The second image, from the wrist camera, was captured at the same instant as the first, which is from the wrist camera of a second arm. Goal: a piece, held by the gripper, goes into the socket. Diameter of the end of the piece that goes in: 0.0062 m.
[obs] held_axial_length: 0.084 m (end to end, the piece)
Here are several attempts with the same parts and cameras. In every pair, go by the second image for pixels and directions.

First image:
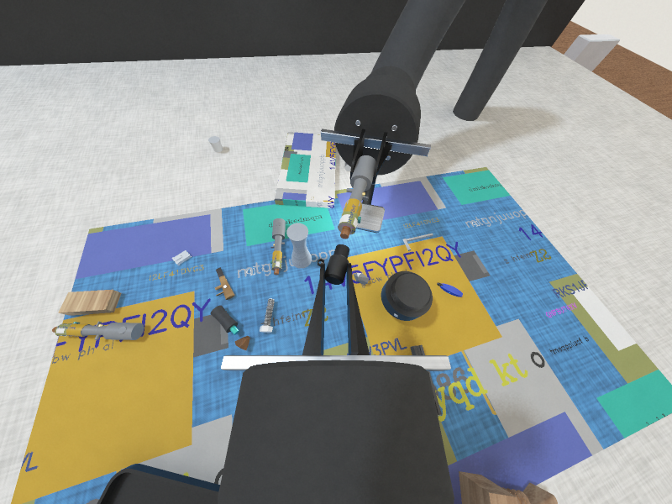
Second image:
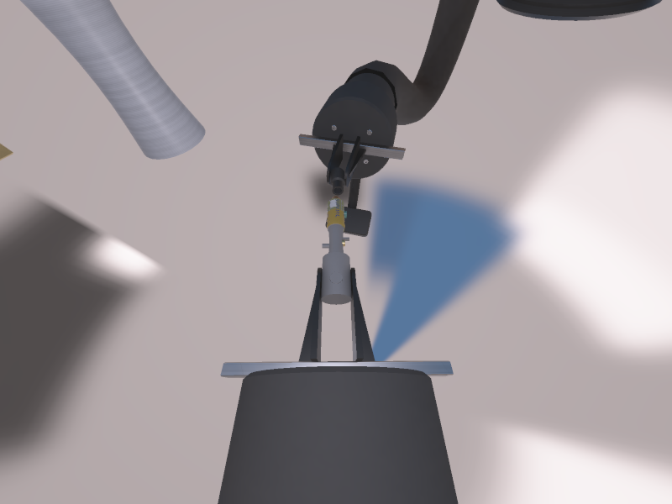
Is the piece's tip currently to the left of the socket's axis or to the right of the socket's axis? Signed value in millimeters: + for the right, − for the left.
-1.7
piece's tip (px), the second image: (335,198)

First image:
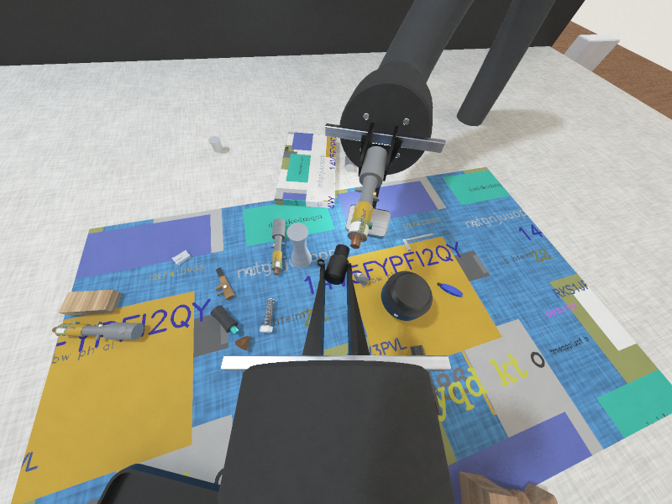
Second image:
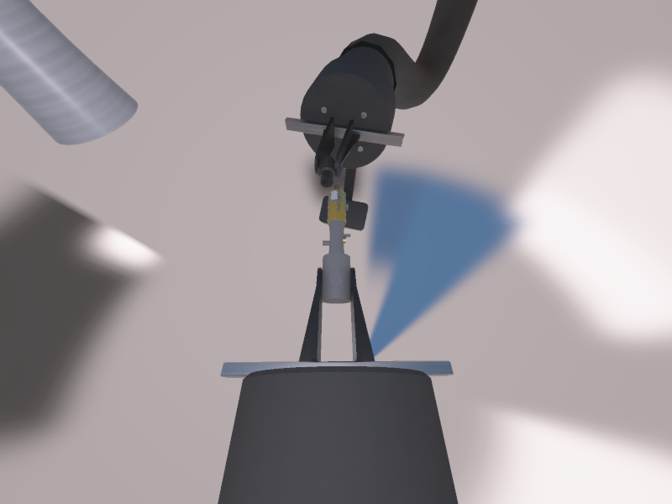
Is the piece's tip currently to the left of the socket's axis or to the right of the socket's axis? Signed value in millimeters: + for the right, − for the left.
7.6
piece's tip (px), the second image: (337,187)

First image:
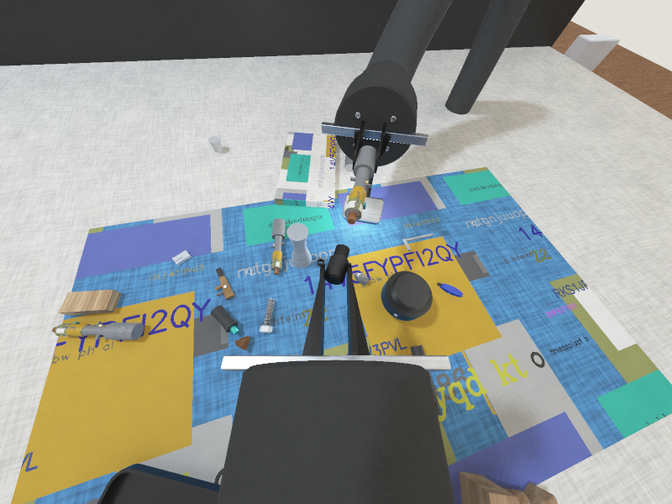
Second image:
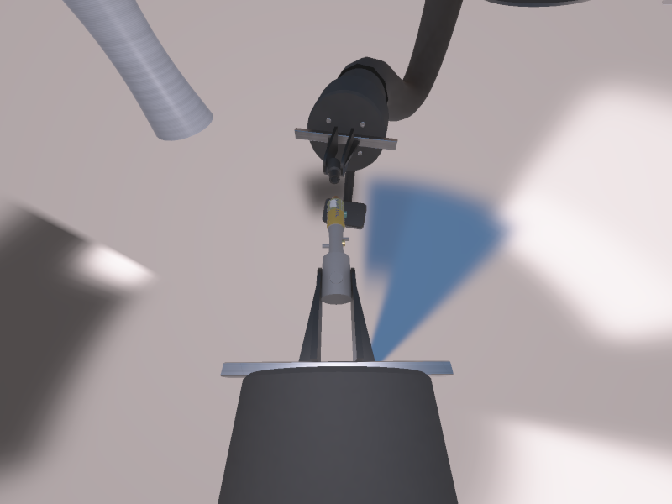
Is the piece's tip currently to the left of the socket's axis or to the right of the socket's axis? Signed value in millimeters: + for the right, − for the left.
0.0
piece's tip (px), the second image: (335,198)

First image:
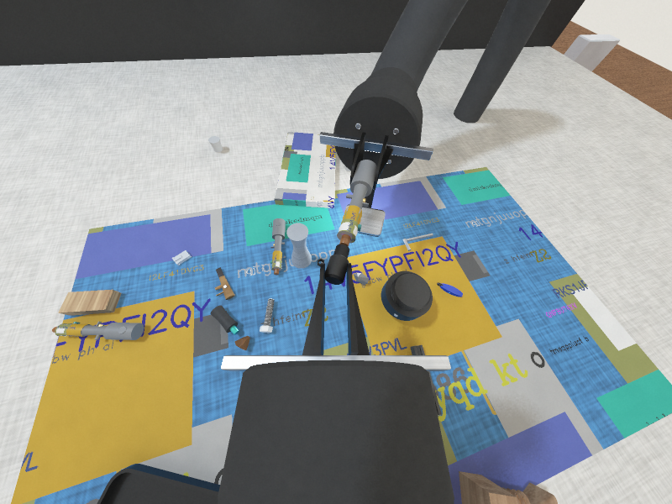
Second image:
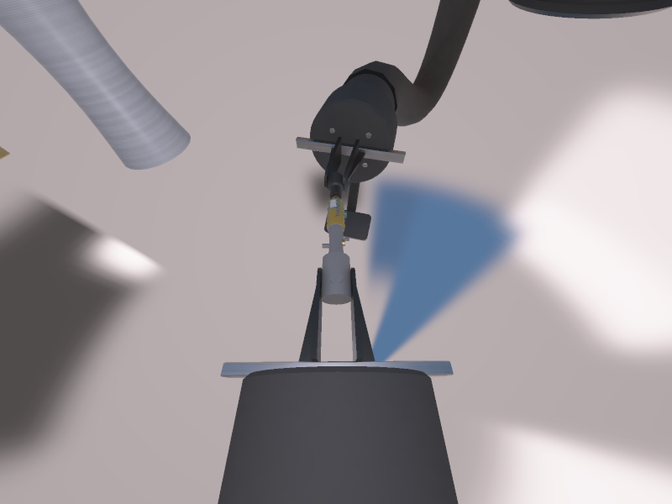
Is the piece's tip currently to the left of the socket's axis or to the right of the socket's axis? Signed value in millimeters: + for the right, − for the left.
0.0
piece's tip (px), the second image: (335,198)
